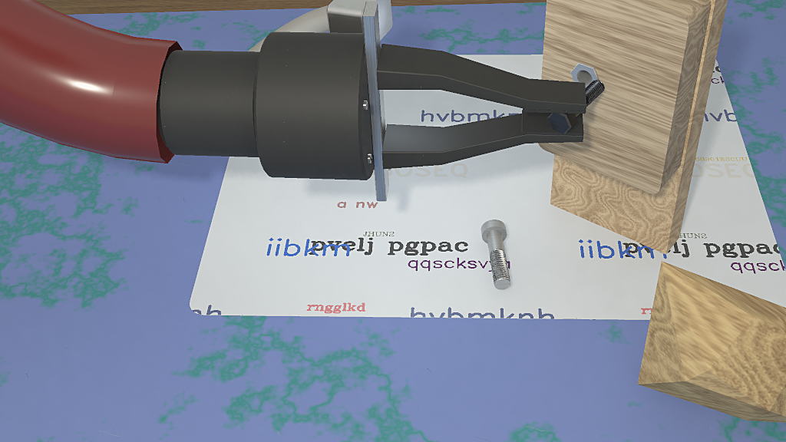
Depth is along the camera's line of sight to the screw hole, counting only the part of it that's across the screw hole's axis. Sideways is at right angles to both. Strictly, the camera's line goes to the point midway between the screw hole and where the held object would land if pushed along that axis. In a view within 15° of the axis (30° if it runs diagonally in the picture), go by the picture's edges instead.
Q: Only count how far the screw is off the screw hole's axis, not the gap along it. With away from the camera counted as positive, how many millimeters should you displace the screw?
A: 5 mm

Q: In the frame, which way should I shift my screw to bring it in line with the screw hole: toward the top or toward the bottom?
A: top

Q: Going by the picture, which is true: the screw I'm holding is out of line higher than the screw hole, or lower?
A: lower

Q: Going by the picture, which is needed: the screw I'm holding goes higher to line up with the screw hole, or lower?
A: higher
